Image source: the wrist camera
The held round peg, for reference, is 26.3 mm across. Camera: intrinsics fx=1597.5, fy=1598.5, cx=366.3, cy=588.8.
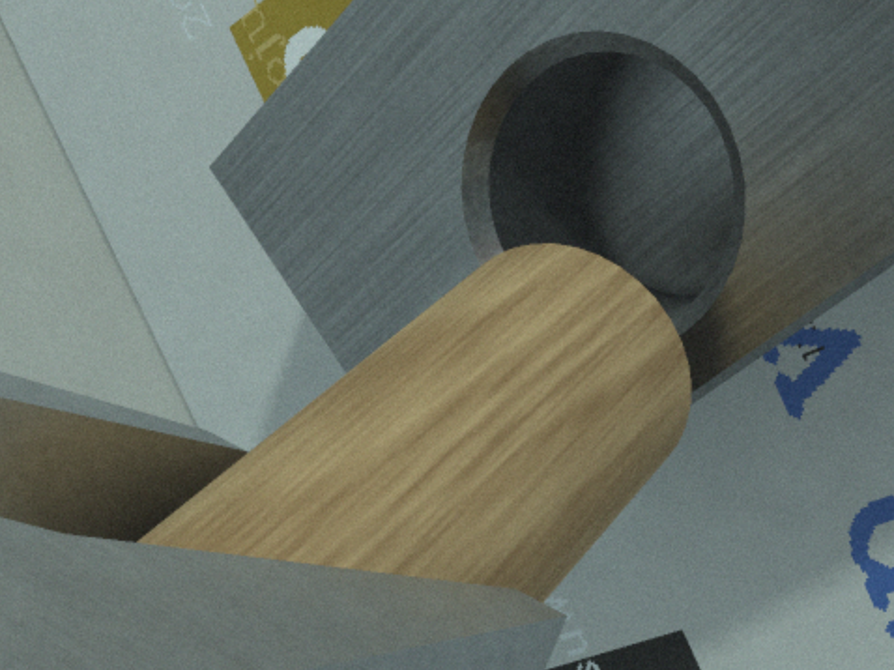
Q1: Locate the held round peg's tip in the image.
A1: (565, 371)

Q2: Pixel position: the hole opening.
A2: (595, 199)

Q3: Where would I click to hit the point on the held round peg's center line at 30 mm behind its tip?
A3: (410, 520)

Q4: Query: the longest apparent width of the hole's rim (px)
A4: 283 px

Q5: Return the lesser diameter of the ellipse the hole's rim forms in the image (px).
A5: 244 px

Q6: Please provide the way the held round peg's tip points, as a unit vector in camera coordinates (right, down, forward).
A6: [0.52, -0.52, 0.68]

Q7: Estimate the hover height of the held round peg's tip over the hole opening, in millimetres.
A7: 4.8 mm

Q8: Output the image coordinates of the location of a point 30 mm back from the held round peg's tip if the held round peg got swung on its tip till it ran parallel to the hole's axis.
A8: (387, 461)

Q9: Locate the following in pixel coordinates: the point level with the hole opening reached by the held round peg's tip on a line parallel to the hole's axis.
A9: (588, 358)

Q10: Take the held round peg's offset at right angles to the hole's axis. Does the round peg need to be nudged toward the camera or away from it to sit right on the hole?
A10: Toward it

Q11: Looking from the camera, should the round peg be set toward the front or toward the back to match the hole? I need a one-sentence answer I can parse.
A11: It should be set toward the front.

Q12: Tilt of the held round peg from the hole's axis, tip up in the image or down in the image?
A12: Up

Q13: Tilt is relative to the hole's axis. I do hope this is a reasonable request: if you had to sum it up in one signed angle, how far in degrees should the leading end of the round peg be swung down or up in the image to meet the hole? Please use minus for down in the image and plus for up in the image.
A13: -10.5°

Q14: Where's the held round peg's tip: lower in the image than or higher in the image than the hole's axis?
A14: Lower

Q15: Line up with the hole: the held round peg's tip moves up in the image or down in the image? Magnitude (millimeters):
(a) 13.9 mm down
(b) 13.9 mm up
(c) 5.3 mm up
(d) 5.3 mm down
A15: b
